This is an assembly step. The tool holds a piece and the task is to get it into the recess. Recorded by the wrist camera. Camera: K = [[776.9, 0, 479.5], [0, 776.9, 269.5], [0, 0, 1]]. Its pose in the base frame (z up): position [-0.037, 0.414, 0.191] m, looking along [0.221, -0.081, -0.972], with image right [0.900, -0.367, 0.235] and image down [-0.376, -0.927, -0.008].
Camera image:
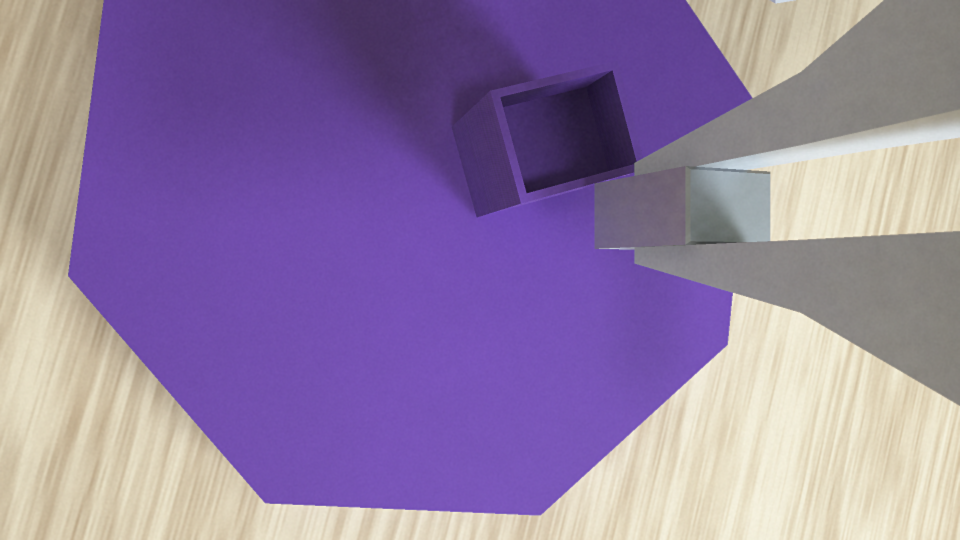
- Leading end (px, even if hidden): (631, 217)
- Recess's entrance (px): (570, 130)
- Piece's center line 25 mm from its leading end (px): (722, 207)
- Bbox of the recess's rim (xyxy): [500, 70, 637, 193]
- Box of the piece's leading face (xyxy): [595, 186, 665, 247]
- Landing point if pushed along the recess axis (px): (620, 219)
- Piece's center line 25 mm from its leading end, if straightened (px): (699, 205)
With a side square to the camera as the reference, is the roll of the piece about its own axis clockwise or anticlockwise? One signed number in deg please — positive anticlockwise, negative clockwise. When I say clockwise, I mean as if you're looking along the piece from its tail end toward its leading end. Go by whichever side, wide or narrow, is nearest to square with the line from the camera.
-7
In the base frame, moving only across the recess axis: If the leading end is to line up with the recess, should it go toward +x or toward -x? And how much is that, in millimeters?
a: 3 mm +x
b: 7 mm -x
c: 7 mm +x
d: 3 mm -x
d
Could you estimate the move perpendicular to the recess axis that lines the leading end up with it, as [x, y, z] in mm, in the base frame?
[-3.3, 19.3, 0.0]
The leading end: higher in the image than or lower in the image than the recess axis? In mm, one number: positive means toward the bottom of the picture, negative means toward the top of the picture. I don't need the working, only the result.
19
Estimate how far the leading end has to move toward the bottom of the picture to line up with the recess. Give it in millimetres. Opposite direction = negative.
-19
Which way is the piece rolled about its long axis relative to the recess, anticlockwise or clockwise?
Clockwise
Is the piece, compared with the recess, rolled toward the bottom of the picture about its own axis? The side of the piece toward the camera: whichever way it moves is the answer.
No
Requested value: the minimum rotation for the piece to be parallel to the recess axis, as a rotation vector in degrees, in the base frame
[-4, -9, 0]
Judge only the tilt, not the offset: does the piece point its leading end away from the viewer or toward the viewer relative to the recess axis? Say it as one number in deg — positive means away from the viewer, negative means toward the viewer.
-9
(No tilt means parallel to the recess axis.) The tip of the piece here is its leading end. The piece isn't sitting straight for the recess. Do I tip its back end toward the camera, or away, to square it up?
Toward
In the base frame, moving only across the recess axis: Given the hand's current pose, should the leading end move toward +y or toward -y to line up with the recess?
+y
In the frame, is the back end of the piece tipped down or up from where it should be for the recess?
down
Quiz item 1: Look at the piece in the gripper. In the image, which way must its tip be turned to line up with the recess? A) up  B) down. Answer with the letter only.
B
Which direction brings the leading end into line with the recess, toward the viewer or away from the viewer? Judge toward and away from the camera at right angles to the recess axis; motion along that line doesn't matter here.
Toward
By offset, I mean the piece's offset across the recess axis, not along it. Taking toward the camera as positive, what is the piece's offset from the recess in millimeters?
-4 mm
